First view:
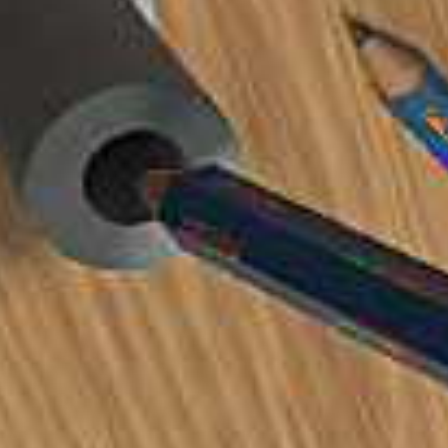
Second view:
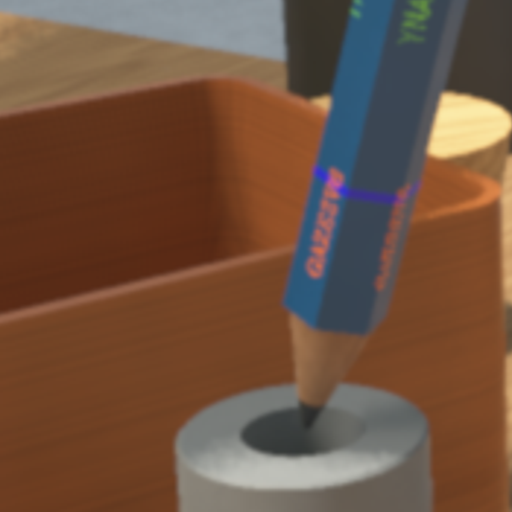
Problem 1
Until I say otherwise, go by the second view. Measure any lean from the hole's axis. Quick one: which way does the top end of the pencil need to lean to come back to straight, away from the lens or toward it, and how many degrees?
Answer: Away from the lens, 7°

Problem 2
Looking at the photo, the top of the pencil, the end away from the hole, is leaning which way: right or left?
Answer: right

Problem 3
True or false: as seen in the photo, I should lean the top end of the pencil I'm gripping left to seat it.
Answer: True

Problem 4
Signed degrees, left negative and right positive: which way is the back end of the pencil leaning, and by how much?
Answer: +14°
